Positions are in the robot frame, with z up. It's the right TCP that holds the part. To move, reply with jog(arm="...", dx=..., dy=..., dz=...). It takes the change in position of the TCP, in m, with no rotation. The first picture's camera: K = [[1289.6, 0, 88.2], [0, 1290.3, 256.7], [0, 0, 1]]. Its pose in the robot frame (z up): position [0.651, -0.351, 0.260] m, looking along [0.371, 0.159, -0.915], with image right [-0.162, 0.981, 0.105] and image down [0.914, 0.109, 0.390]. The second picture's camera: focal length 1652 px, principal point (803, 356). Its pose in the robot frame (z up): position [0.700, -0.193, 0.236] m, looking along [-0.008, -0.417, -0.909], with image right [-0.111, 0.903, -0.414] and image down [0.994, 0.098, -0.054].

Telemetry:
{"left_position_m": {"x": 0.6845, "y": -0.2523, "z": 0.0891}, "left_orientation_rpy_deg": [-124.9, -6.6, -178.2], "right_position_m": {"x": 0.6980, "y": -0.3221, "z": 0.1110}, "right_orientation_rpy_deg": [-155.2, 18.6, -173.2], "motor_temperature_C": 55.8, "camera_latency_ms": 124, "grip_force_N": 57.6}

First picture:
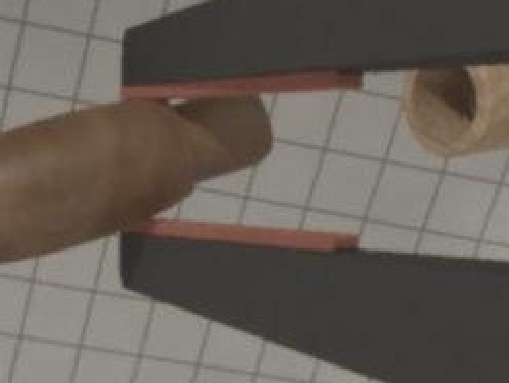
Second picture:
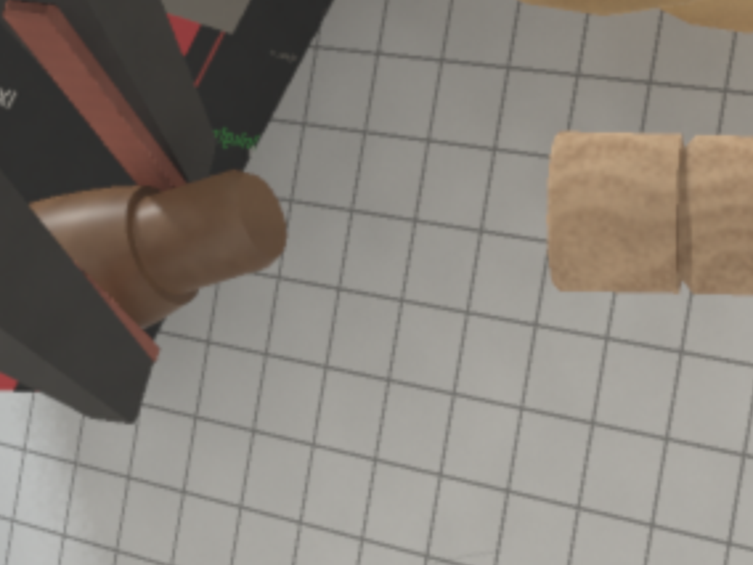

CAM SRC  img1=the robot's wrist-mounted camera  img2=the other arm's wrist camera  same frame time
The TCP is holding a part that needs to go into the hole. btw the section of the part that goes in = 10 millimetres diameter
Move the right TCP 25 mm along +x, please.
jog(arm="right", dx=0.0250, dy=0.0000, dz=0.0000)
